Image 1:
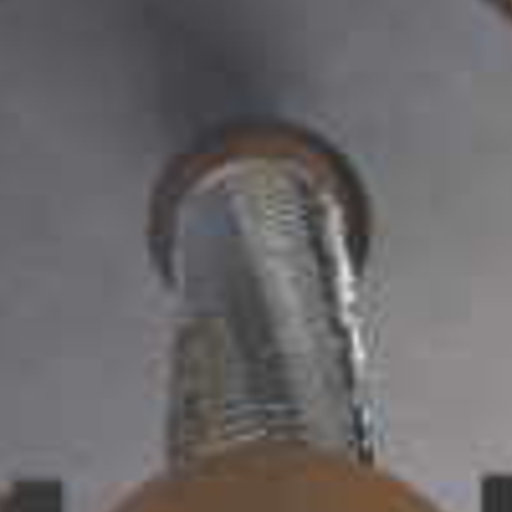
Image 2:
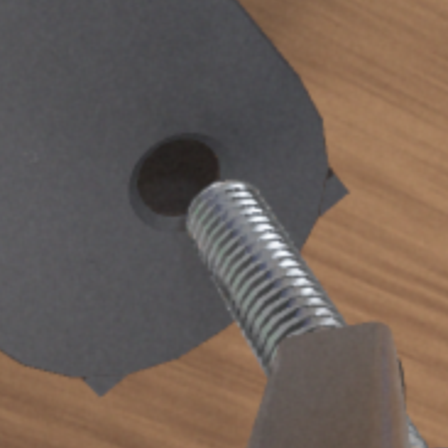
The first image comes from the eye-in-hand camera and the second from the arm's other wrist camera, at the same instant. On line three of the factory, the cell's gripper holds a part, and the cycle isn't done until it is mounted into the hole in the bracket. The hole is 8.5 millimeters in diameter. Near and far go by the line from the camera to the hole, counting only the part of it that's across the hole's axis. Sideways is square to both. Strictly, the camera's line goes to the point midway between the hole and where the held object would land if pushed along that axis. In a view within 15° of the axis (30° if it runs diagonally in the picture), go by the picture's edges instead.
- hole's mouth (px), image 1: (259, 226)
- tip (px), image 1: (260, 237)
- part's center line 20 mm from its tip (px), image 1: (266, 386)
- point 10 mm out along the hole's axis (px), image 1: (261, 292)
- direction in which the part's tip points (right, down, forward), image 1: [0.04, -0.12, 0.99]
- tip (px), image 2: (224, 214)
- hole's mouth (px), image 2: (182, 183)
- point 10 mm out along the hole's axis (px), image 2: (212, 233)
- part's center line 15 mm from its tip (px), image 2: (275, 299)
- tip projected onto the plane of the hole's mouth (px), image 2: (200, 176)
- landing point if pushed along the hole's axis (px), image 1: (258, 188)
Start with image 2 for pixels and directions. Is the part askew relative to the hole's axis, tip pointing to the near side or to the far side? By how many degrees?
0°
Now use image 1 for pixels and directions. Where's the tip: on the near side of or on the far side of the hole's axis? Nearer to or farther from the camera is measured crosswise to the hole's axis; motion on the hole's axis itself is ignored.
near side
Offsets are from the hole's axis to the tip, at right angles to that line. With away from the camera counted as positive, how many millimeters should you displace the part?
1.9 mm
